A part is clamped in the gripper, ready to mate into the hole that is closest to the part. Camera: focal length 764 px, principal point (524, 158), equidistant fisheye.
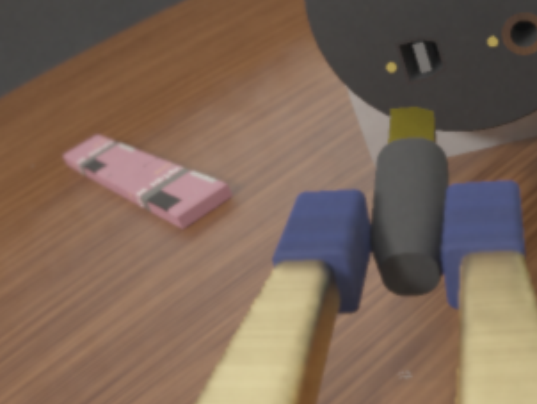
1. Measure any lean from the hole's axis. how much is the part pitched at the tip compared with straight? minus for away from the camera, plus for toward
+8°
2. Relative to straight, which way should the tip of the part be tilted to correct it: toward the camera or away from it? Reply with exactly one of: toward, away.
away
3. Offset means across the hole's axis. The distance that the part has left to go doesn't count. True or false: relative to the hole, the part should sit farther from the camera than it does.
False
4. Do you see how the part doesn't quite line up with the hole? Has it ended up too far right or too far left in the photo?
It's ended up too far right.
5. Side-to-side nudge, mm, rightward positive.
-1.2 mm
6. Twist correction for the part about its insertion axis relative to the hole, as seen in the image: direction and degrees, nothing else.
counterclockwise 11°
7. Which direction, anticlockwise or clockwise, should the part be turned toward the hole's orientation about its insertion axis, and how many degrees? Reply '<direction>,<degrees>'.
anticlockwise,11
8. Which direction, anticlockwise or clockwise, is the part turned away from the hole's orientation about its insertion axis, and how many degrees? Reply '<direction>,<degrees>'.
clockwise,11
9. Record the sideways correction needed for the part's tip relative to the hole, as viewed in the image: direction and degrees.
Right, 5°
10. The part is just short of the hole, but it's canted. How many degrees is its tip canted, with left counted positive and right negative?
+5°
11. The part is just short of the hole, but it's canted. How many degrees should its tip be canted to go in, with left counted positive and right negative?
-5°
